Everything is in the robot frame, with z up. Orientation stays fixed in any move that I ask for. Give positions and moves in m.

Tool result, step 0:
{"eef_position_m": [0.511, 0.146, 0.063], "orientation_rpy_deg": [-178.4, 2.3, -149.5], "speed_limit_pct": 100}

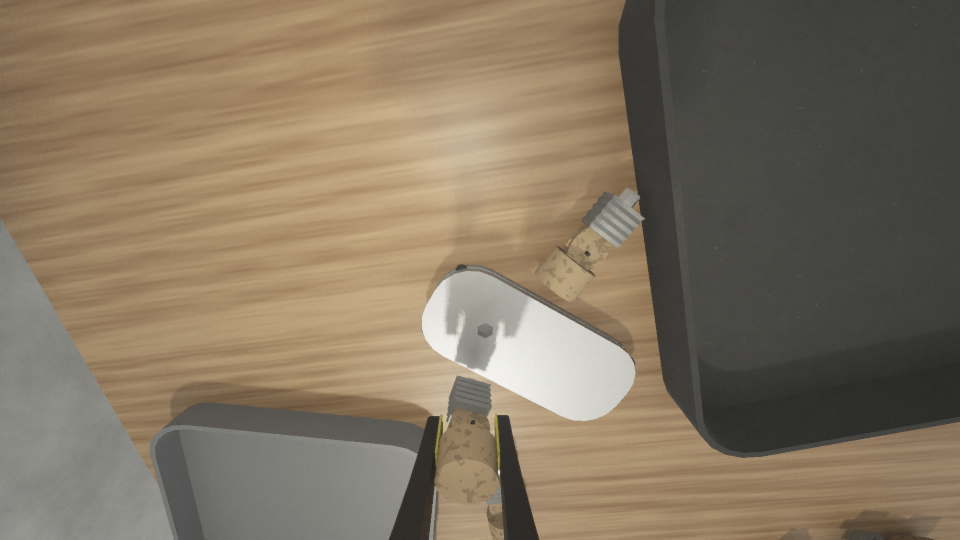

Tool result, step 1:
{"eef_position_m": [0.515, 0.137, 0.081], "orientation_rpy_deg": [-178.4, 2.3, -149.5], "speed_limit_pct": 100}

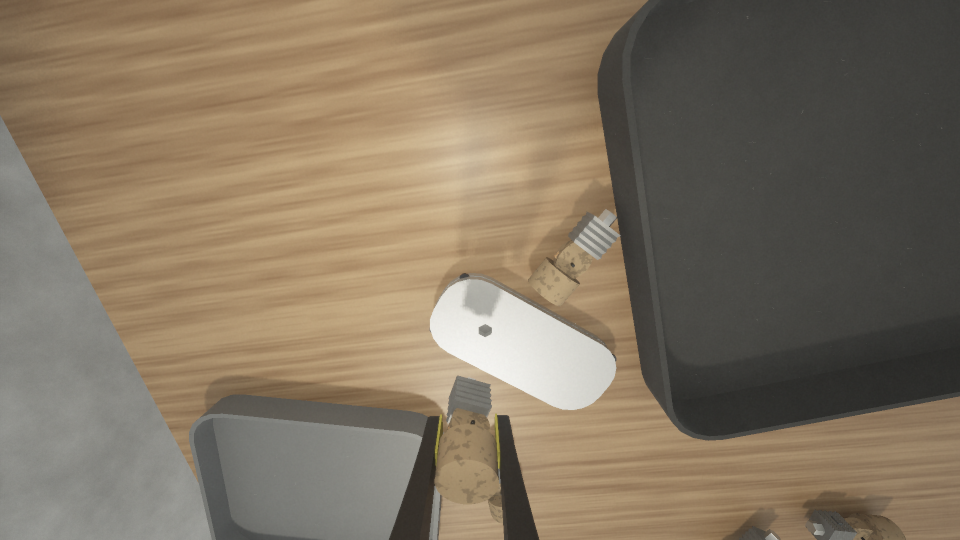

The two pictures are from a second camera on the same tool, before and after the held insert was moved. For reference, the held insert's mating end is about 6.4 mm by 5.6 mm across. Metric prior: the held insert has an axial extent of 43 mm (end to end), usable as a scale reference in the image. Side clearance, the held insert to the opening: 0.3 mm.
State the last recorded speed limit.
100%
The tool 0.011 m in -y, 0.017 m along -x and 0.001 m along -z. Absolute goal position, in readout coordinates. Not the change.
[0.498, 0.126, 0.080]
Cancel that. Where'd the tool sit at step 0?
[0.511, 0.146, 0.063]
